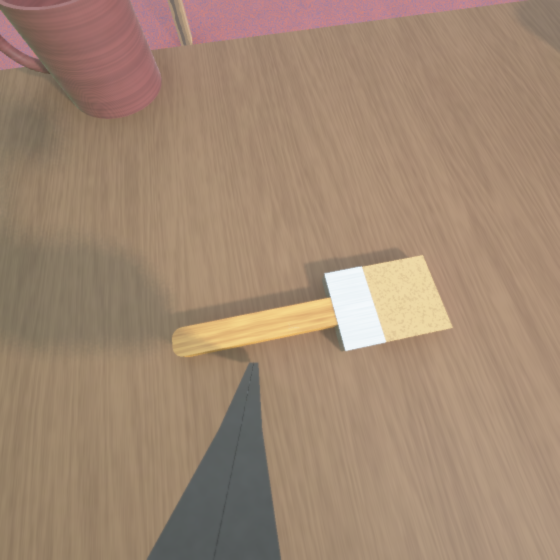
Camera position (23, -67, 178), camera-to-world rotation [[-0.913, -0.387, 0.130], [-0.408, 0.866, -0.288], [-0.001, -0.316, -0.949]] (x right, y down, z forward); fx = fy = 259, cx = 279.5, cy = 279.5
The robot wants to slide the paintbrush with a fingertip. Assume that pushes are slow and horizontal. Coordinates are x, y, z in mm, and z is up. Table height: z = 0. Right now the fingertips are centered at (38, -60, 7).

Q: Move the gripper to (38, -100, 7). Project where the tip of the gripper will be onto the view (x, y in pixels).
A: (279, 309)

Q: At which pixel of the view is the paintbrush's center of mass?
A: (336, 311)

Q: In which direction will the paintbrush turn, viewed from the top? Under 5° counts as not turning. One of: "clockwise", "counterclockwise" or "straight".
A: clockwise

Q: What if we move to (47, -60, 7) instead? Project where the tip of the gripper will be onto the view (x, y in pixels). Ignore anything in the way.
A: (241, 359)

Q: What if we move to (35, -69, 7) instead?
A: (263, 355)

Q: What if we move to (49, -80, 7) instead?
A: (252, 331)
